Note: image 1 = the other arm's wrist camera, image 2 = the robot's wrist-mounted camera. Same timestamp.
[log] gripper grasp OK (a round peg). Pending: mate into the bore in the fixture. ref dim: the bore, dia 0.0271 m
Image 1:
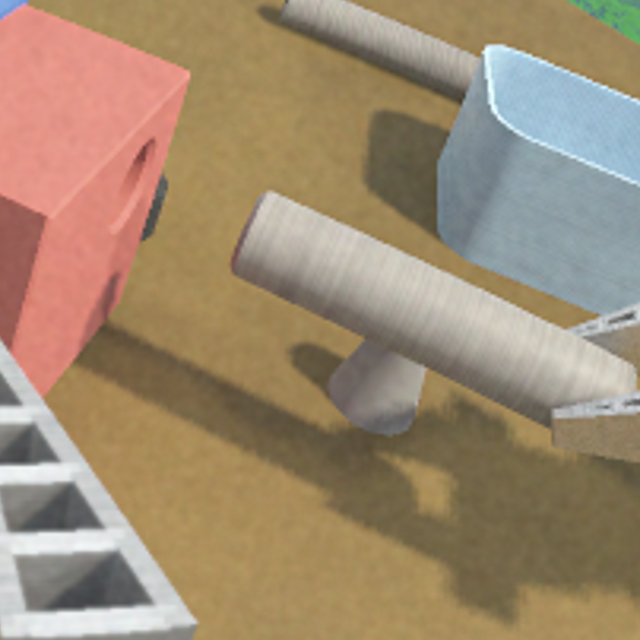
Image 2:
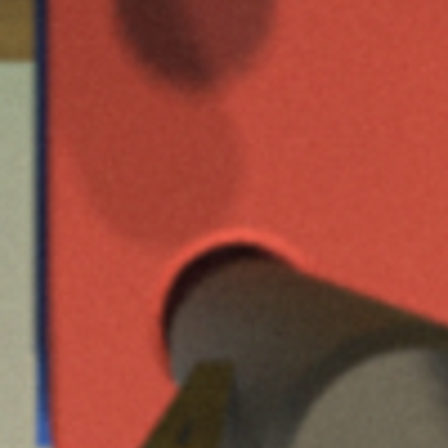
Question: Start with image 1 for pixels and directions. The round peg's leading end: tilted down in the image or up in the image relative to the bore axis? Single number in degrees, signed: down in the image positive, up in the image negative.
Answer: 0
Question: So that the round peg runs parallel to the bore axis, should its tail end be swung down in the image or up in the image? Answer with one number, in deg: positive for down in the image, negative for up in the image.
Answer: 0
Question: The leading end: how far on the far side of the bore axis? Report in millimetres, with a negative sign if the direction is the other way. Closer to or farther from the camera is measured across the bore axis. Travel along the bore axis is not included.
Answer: +1
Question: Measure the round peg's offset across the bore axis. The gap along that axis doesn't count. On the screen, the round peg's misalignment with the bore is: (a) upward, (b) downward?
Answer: (a) upward
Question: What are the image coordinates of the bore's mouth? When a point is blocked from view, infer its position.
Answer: (133, 186)
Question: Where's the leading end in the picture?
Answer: (245, 230)
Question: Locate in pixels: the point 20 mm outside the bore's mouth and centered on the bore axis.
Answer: (194, 214)
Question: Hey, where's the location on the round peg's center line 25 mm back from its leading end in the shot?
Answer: (323, 266)
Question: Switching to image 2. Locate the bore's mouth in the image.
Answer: (241, 321)
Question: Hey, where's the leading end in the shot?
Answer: (257, 348)
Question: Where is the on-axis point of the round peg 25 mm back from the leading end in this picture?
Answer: (277, 365)
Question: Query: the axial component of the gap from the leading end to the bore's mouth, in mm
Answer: 36
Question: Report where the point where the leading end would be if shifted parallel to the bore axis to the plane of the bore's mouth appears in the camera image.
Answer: (230, 329)
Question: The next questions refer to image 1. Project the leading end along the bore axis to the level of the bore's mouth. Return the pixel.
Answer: (136, 180)
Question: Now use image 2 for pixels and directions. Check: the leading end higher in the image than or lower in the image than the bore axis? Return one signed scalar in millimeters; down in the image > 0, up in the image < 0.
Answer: +1
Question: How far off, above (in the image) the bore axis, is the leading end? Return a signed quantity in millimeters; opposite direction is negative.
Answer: -1
